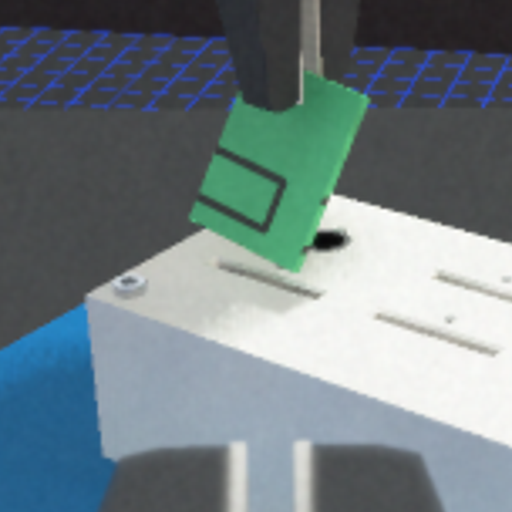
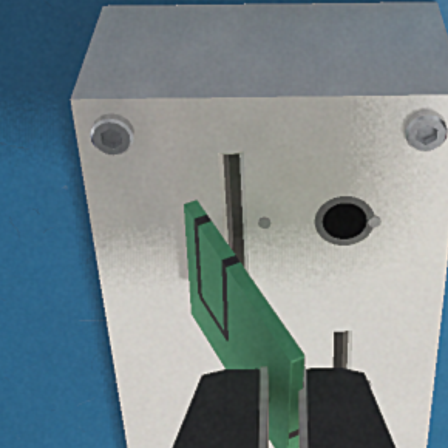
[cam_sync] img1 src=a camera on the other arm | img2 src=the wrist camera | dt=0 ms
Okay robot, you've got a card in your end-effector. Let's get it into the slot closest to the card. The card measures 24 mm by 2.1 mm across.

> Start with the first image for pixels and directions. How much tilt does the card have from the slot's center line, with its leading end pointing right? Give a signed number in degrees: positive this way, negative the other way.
-25

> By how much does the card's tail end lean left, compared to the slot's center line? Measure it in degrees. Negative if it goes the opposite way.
-25

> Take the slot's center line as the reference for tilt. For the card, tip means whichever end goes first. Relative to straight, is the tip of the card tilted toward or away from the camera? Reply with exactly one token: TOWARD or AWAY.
TOWARD

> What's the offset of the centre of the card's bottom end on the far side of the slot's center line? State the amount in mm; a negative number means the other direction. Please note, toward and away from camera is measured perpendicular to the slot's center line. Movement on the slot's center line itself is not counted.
-5

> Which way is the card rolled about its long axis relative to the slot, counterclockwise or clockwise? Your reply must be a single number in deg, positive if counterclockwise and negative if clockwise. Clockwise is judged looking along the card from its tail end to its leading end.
0

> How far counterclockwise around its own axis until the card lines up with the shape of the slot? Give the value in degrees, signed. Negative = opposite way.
0

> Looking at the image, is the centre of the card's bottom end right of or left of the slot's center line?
left

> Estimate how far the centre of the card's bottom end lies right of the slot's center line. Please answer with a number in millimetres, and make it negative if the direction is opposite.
-4
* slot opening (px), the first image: (265, 277)
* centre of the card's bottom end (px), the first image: (243, 246)
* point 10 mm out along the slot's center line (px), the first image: (262, 225)
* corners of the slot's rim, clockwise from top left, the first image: (208, 262), (217, 257), (324, 291), (315, 297)
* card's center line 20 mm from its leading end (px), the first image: (285, 138)
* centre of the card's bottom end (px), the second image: (193, 259)
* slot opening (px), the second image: (234, 222)
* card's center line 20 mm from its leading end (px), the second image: (253, 351)
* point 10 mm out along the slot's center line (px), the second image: (232, 261)
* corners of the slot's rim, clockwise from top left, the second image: (222, 156), (239, 156), (245, 282), (230, 282)
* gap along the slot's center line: 9 mm
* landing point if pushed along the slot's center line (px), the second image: (197, 225)
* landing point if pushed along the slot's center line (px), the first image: (245, 290)

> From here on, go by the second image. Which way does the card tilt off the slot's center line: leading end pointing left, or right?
left

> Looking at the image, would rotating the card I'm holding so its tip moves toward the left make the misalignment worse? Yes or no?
Yes
